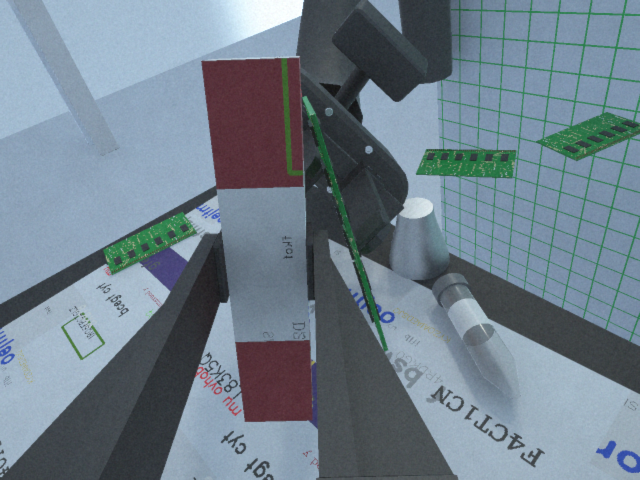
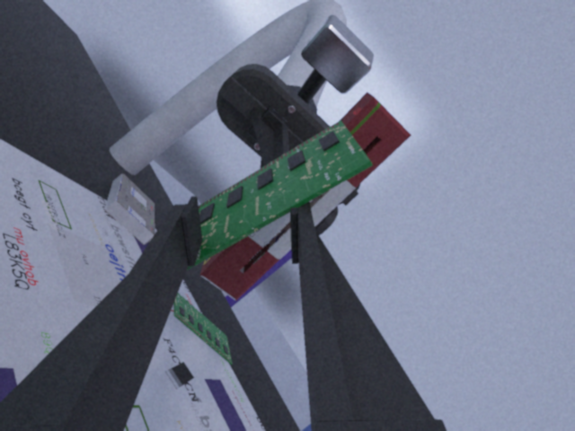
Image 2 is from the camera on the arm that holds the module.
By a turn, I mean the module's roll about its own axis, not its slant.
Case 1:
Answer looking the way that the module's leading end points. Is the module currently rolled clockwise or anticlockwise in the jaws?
Anticlockwise
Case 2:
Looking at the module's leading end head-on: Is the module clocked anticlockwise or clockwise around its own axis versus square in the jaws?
Clockwise
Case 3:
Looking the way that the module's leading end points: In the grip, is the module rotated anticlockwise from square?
Yes
